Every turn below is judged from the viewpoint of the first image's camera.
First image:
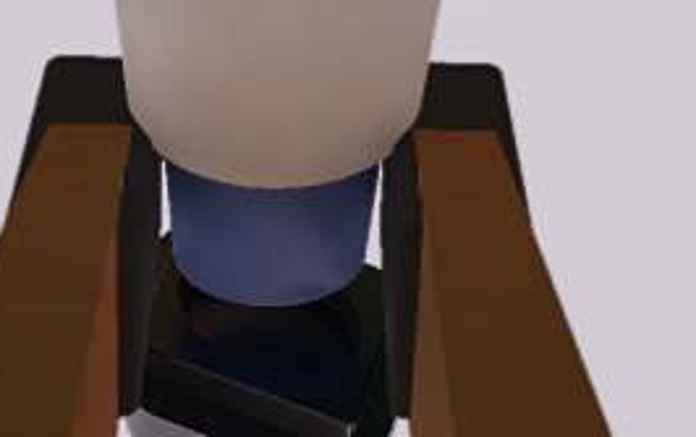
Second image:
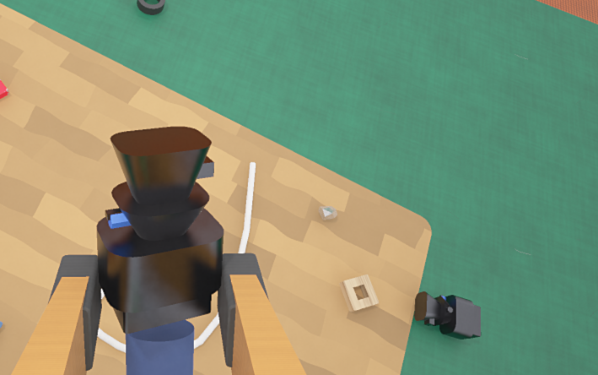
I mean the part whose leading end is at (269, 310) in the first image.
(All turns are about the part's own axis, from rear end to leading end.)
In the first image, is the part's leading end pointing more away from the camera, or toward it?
toward
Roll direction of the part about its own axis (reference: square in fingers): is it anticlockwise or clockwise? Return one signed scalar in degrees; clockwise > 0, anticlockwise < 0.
+19
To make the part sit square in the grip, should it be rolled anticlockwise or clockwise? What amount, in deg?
19° anticlockwise
